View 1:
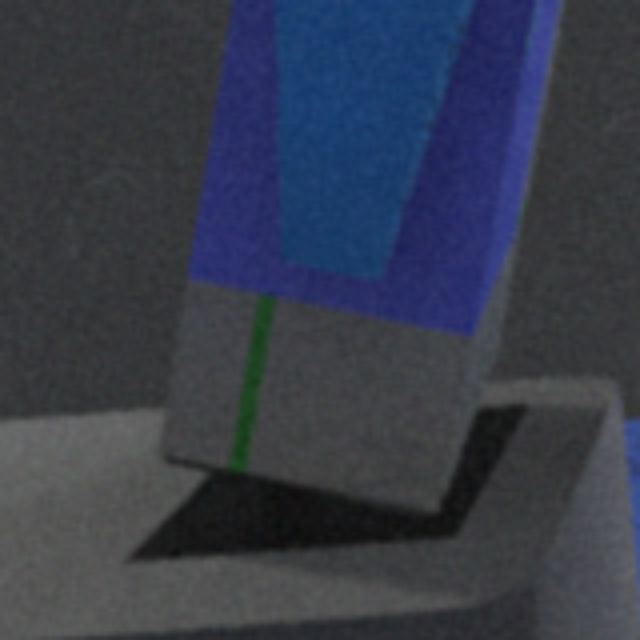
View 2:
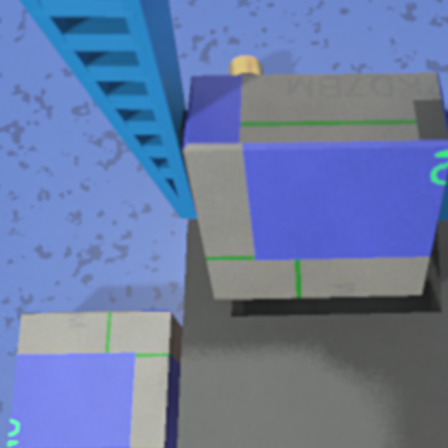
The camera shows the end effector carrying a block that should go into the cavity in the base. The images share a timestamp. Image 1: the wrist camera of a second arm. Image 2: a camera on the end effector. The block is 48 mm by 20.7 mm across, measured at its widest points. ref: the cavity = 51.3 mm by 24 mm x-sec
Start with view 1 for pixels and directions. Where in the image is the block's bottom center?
[340, 412]

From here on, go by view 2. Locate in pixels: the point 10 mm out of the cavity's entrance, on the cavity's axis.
[334, 251]

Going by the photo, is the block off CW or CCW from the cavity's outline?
It's off 2° CCW.

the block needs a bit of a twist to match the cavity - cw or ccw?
cw

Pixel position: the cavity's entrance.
[335, 268]

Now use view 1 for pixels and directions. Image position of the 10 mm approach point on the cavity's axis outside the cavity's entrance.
[331, 350]

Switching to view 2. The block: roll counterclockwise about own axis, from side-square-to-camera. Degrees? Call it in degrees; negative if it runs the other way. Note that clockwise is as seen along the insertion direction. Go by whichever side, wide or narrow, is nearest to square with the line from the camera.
2

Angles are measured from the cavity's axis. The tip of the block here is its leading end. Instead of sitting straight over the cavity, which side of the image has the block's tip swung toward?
Left

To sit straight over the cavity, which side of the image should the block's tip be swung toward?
Right

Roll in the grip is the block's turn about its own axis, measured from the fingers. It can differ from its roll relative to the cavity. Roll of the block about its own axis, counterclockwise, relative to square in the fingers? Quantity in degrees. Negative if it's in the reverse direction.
2

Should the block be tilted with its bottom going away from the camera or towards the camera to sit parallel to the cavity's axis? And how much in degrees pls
away, 17 degrees

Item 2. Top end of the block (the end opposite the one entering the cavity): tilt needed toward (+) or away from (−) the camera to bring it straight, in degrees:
17°

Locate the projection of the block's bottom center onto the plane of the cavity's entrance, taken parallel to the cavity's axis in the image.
[318, 271]

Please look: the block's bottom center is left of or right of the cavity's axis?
left

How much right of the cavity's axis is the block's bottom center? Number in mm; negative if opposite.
-4.4

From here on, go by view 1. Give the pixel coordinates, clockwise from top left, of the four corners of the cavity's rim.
[257, 424], [530, 403], [455, 538], [122, 563]

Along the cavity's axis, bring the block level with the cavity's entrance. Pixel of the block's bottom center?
[346, 465]

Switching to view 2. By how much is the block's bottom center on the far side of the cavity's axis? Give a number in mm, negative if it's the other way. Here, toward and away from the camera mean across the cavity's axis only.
-0.3

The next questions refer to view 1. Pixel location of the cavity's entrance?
[346, 475]

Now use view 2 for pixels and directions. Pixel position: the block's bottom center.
[317, 264]

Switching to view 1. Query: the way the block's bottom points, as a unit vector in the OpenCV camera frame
[-0.20, 0.94, 0.28]

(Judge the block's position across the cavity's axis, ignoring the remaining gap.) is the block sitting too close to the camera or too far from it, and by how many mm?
too far from the camera, 4.4 mm

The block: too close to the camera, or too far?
Too far

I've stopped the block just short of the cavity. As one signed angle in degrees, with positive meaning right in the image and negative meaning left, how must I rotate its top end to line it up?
-16°

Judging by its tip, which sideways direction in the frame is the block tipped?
Left
